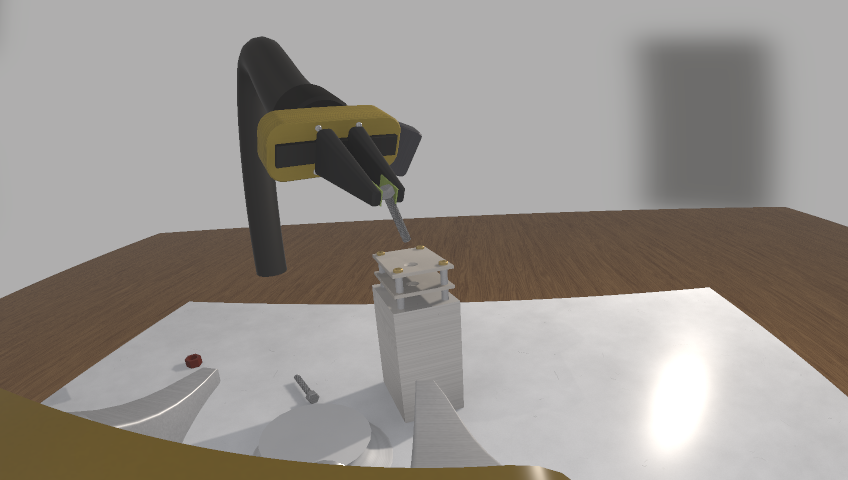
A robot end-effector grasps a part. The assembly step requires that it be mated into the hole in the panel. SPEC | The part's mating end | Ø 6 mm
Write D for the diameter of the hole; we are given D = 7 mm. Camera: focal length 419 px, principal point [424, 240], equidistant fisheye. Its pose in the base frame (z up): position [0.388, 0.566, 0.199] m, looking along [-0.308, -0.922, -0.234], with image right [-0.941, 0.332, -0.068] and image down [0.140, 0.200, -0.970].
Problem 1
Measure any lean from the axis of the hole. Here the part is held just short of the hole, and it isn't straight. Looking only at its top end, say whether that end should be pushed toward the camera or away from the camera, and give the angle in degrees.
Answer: Away from the camera, 20°

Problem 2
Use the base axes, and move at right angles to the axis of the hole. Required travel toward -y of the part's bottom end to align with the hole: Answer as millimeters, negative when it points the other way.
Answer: -2.9

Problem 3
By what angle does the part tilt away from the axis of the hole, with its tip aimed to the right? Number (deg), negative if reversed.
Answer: 16

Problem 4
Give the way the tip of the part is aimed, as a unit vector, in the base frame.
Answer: [-0.36, -0.24, -0.90]

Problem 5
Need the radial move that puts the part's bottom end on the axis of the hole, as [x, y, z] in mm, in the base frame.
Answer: [-0.6, 2.9, 0.0]

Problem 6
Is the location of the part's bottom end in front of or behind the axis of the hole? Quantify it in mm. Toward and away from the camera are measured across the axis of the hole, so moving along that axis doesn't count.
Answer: Unclear from this view: probably between 5.0 mm in front and 5.0 mm behind. I'd look again from closer, or from another side.
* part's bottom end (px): [406, 239]
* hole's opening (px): [410, 264]
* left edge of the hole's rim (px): [405, 264]
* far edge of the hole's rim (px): [410, 263]
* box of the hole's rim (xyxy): [405, 263, 416, 266]
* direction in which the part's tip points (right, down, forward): [0.32, 0.77, 0.55]

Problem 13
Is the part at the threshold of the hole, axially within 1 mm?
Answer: no
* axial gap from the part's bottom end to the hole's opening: 16.9 mm
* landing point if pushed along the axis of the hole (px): [408, 263]
